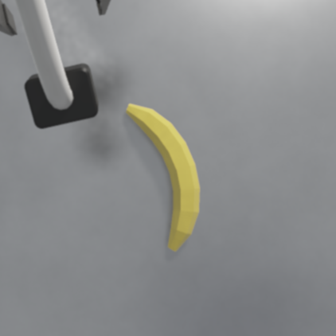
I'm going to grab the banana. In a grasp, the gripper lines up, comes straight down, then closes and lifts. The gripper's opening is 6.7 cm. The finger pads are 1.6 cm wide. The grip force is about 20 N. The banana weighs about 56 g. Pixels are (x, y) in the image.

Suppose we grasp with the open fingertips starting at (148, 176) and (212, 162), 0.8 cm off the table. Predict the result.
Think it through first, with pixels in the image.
Way in: clear.
The fingers overlap it by 1.6 cm from their tips.
Width at the pads: 2.7 cm
Once gripped, the pads press on it about 5° from head-on.
Weight: about 56 g
Center of mass: (174, 170), 0.8 cm horizontally from the middle of where it's gripped
The pads can hold that.
Answer: It's held firmly, and lifts cleanly.
